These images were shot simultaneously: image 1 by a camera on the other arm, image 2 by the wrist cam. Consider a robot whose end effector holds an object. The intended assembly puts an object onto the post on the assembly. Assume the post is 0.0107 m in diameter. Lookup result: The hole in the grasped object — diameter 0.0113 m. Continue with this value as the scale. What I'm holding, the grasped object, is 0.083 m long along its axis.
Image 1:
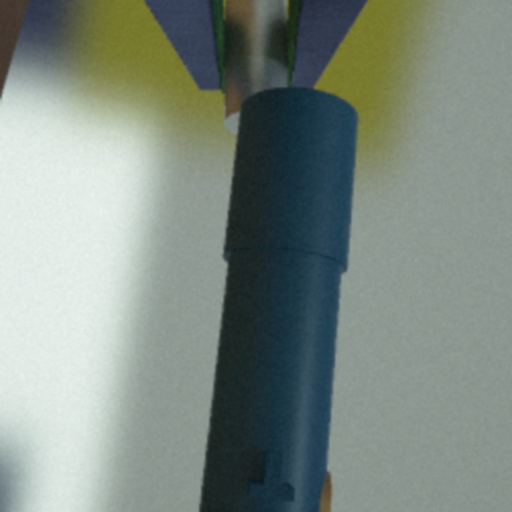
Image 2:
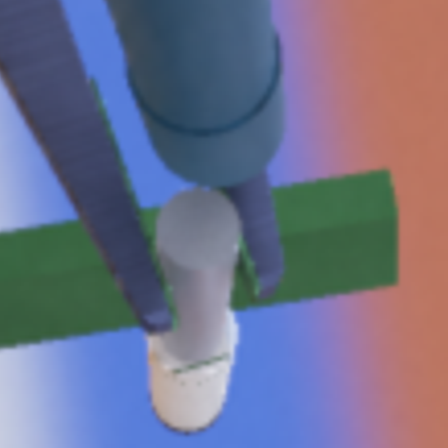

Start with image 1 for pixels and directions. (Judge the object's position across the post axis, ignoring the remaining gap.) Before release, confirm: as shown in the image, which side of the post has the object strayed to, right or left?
Right
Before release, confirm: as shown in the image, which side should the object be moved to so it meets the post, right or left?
Left
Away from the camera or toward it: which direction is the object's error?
Toward the camera.
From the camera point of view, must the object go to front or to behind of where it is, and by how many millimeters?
To behind, 11 mm
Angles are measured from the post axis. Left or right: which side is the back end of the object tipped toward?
Left
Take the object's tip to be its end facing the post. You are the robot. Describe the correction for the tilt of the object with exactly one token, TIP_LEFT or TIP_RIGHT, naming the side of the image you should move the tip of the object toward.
TIP_LEFT
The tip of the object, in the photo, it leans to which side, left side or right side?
right
